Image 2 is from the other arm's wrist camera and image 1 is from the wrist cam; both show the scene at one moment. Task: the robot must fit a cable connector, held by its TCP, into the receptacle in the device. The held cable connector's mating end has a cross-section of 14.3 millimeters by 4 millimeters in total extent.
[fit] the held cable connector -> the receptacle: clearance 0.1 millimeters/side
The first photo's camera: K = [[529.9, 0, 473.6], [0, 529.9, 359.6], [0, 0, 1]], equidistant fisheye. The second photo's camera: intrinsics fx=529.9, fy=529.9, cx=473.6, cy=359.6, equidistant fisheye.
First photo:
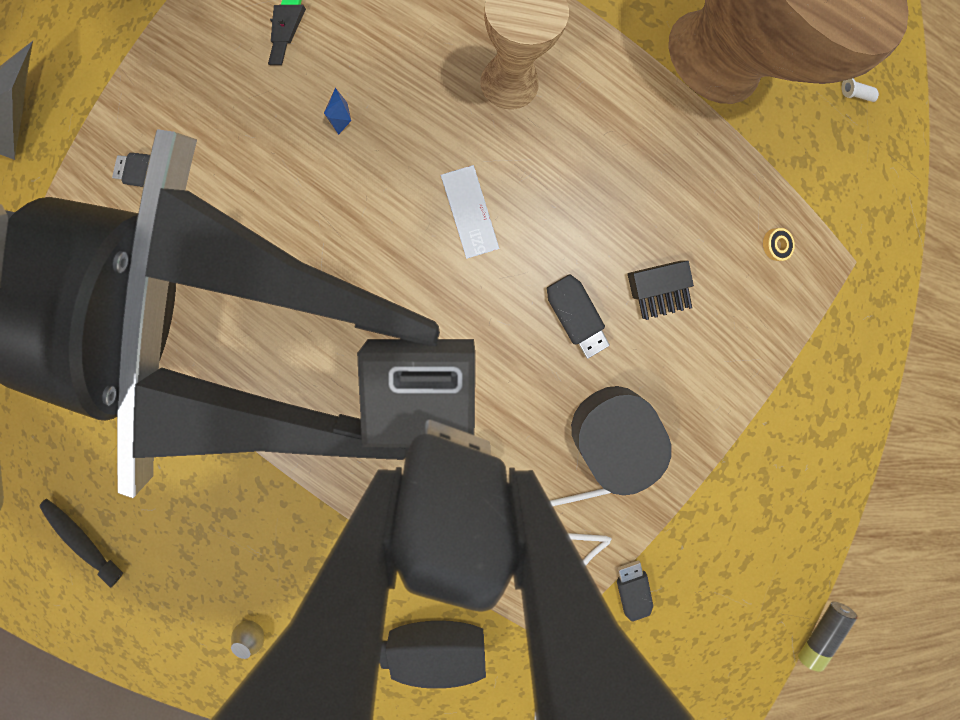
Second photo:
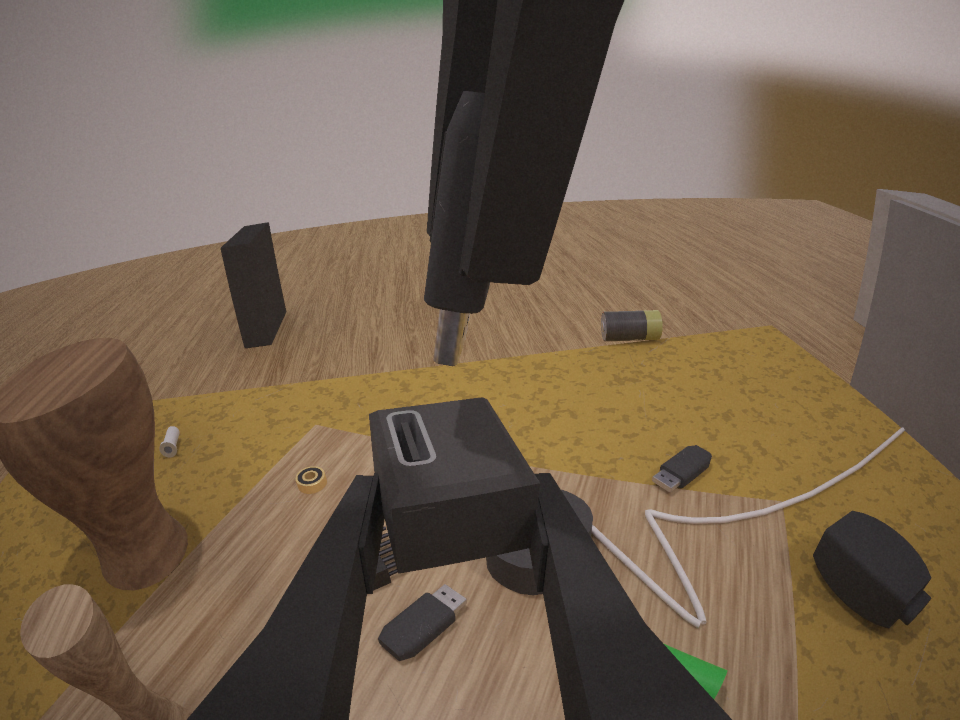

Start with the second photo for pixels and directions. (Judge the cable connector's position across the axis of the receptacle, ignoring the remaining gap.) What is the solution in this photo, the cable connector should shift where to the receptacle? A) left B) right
A
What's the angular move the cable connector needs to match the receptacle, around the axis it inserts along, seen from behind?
22 degrees counterclockwise
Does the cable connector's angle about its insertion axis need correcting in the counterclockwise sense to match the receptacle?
Yes.
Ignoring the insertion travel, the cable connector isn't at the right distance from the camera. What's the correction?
Bring it closer to the camera.
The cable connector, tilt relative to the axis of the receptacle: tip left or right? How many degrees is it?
left, 7°
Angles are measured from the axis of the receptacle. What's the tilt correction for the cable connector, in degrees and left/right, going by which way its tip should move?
7° right
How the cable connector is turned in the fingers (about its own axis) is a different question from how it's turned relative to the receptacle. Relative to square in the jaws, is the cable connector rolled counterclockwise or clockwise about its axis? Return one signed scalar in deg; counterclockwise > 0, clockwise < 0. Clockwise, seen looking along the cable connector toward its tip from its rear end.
-22
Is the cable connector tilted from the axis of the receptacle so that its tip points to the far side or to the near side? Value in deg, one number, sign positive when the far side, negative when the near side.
-1
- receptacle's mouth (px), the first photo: (425, 380)
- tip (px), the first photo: (456, 437)
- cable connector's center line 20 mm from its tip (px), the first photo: (455, 496)
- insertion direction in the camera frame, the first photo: [-0.03, -0.26, 0.97]
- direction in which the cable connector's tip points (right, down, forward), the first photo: [-0.02, -0.38, 0.92]
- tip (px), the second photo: (450, 348)
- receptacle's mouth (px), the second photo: (409, 436)
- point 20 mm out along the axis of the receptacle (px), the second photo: (405, 325)
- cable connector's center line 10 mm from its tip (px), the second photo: (458, 293)
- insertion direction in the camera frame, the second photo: [-0.02, 0.90, 0.44]
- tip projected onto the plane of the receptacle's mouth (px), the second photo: (450, 408)
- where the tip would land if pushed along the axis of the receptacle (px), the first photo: (456, 416)
